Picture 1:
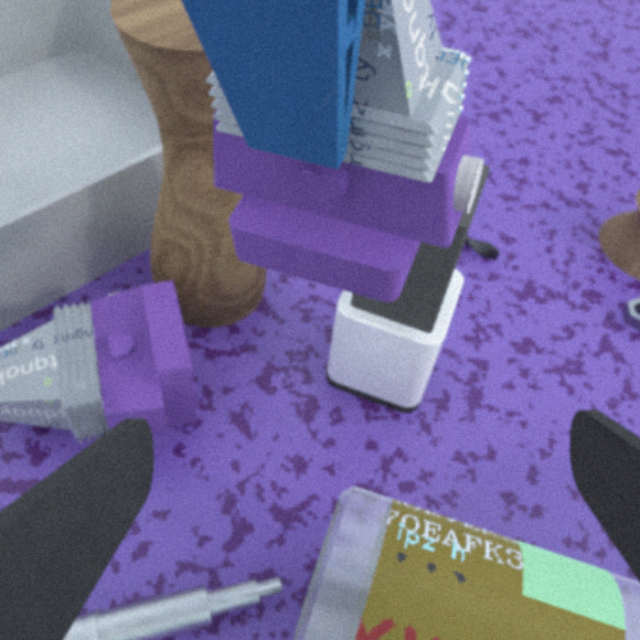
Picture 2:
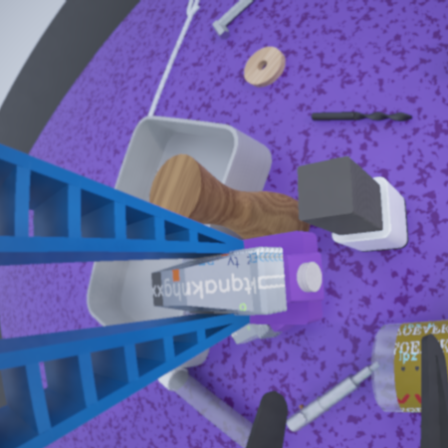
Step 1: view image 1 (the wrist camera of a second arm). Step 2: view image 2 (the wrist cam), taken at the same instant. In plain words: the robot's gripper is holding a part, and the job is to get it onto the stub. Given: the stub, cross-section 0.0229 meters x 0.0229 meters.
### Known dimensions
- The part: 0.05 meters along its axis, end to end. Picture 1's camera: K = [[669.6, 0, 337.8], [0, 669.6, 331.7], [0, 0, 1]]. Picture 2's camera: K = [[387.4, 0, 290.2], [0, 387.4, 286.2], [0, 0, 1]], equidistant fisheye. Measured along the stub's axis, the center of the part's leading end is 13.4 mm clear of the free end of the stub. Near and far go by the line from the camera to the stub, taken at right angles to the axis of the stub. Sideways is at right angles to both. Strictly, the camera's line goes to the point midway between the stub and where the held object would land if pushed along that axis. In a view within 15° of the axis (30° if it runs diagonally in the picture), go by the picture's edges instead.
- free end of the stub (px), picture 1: [432, 180]
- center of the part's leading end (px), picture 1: [341, 221]
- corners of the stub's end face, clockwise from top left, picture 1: [398, 138], [491, 166], [469, 228], [368, 196]
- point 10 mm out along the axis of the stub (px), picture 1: [441, 144]
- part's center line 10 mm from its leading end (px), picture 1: [341, 180]
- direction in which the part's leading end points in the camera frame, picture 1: [0.01, 0.55, 0.83]
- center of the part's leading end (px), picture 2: [284, 279]
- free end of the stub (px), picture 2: [323, 188]
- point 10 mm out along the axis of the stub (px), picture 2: [311, 181]
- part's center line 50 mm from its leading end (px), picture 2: [169, 288]
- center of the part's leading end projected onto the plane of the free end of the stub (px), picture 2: [302, 281]
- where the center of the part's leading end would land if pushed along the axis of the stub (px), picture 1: [334, 270]
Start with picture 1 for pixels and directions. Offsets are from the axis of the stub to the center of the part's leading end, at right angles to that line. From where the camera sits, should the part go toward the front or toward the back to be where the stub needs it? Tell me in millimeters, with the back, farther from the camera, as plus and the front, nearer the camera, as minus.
+33.1 mm
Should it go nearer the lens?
No
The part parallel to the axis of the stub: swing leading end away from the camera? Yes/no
no
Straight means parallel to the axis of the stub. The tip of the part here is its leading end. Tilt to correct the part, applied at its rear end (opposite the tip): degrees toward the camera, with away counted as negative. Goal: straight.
-4.8°
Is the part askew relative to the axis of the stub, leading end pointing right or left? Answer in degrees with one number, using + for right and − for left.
5.7
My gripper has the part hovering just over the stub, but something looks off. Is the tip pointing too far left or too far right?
Too far right.
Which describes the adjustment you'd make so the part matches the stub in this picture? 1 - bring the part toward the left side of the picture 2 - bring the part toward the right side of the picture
2
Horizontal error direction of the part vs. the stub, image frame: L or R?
L
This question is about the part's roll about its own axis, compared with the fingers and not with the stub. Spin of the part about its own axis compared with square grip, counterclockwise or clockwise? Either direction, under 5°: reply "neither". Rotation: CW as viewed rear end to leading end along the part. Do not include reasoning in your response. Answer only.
neither
